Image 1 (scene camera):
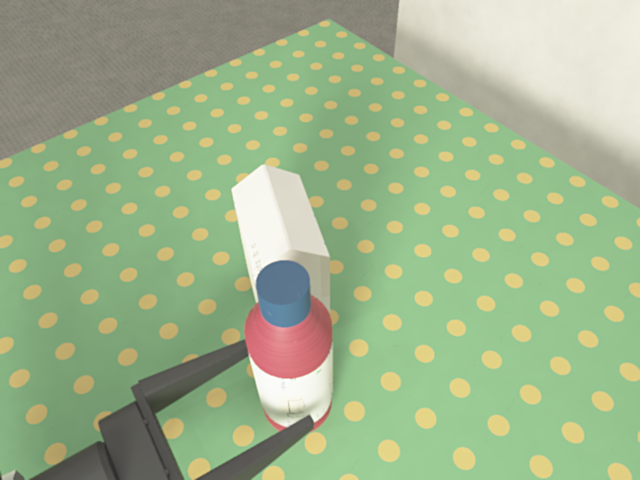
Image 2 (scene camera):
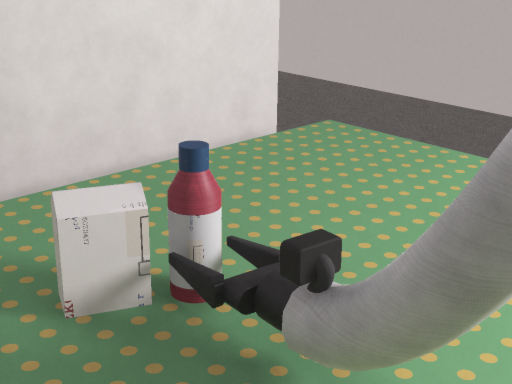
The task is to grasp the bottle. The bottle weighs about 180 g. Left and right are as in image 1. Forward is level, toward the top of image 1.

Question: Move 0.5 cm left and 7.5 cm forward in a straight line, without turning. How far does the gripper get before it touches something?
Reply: About 0.9 cm
